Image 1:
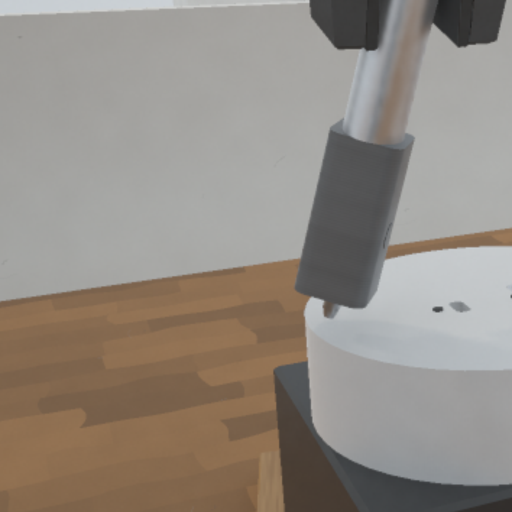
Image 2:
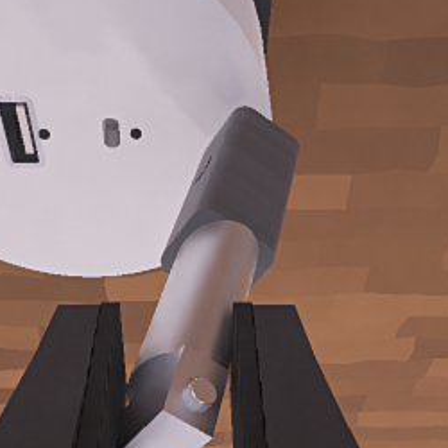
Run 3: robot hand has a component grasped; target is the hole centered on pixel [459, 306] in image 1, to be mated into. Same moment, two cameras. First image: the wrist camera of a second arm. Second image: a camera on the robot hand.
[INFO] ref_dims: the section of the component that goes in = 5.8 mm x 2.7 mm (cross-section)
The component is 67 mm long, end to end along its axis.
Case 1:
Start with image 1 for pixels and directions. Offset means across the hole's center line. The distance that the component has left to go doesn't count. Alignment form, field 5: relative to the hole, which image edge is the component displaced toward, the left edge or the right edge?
Left edge
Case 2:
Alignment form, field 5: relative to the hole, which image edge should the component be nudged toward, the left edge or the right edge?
Right edge
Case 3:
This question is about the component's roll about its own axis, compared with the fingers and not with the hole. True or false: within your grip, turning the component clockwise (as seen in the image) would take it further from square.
True
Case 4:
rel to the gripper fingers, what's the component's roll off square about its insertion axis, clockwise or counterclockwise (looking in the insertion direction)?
clockwise
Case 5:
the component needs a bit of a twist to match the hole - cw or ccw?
ccw
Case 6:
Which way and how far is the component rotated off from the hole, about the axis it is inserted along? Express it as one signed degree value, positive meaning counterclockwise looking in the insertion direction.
-30°
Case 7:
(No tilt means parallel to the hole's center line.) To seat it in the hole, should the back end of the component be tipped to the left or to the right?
left
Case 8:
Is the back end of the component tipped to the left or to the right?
right
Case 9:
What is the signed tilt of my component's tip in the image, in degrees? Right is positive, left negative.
-16°
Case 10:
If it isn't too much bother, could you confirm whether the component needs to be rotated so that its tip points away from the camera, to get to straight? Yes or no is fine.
No
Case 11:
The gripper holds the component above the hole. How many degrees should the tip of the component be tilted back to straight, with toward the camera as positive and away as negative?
+4°
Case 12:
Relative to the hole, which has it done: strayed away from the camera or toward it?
toward
